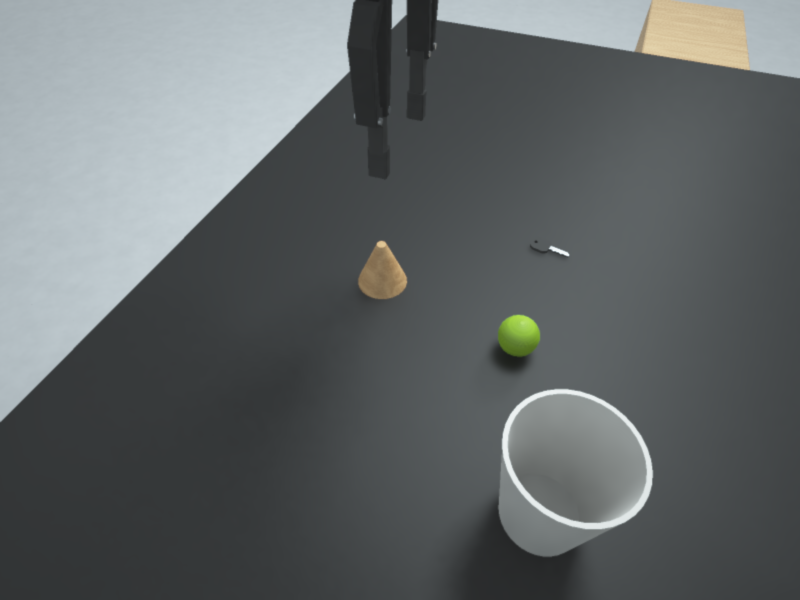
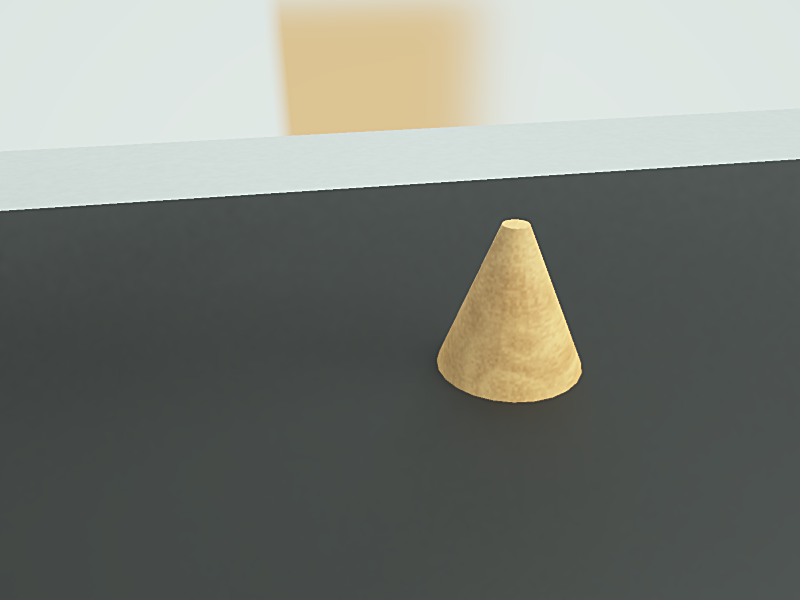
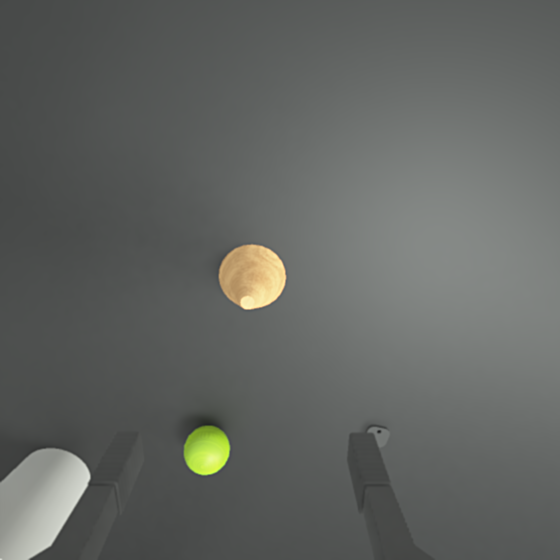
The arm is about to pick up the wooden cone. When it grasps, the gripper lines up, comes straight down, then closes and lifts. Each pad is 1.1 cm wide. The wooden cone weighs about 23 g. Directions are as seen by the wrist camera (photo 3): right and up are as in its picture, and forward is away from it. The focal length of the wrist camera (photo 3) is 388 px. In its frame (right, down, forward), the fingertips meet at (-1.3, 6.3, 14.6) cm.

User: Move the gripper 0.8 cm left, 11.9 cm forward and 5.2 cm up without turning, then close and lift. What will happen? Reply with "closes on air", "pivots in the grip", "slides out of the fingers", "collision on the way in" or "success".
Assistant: success

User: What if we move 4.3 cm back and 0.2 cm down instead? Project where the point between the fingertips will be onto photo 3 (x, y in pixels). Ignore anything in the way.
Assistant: (231, 524)

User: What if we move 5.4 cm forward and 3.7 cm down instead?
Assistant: (255, 472)

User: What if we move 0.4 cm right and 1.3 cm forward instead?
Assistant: (259, 432)

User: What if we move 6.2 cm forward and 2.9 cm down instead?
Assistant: (256, 451)
